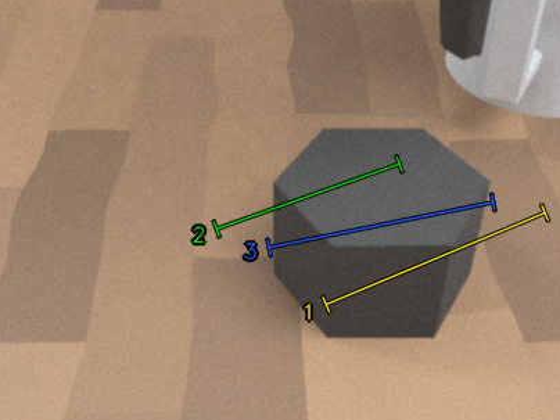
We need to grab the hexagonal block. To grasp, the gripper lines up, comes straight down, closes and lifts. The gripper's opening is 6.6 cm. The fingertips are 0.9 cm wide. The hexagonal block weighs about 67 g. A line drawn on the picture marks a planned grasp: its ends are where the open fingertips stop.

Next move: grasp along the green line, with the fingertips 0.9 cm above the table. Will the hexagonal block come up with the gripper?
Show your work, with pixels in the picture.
Open fingertips: (216, 228) and (399, 163)
Way in: clear.
The fingers overlap it by 2.5 cm from their tips.
They only catch its edge, so the first finger pushes it aside.
Answer: No.
